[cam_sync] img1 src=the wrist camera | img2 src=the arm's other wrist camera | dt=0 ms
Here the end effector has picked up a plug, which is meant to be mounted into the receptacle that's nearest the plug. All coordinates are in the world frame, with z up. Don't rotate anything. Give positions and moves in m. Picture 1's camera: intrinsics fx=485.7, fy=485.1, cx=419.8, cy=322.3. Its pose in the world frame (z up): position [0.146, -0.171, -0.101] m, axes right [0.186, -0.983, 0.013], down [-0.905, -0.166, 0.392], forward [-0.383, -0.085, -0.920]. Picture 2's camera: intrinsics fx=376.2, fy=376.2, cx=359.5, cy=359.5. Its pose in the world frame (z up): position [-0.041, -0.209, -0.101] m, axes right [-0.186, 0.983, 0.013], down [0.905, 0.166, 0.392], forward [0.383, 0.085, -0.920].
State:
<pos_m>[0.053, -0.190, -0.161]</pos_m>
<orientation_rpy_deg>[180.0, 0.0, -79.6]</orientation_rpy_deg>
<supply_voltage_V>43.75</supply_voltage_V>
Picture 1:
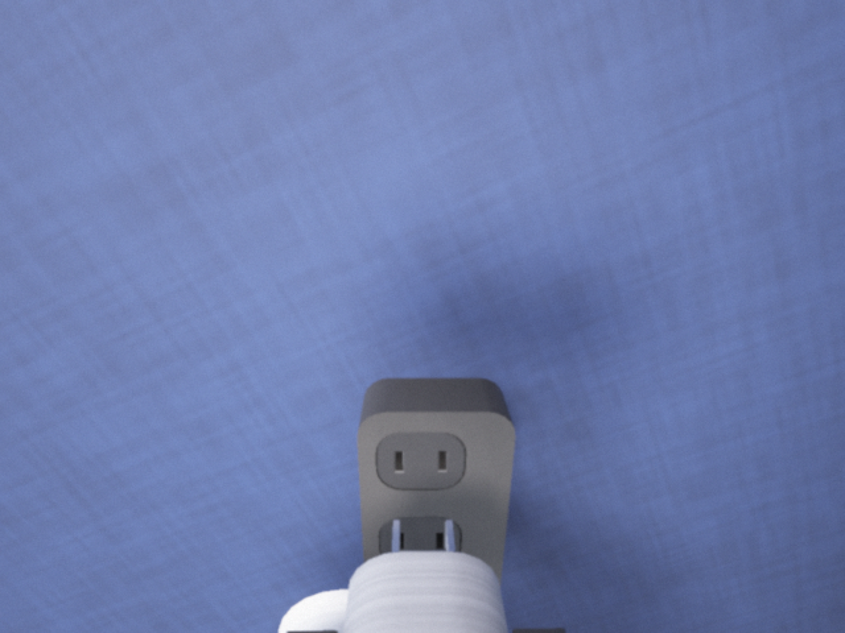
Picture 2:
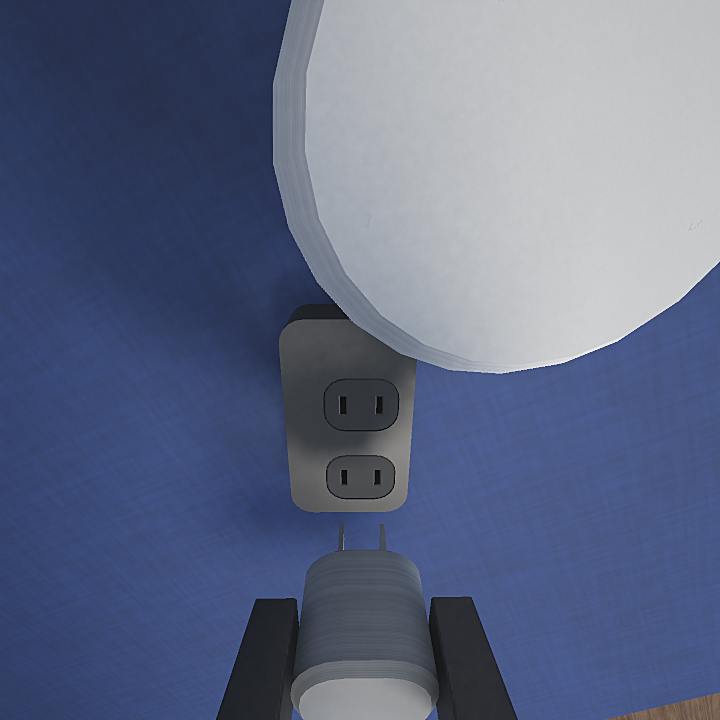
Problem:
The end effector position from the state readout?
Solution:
[0.053, -0.190, -0.161]
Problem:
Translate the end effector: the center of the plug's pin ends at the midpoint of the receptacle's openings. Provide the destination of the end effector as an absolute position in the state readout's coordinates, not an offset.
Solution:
[0.053, -0.190, -0.186]
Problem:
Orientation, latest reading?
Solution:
[180.0, 0.0, -79.6]
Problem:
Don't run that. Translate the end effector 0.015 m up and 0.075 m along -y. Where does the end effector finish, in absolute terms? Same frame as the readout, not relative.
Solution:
[0.053, -0.265, -0.146]
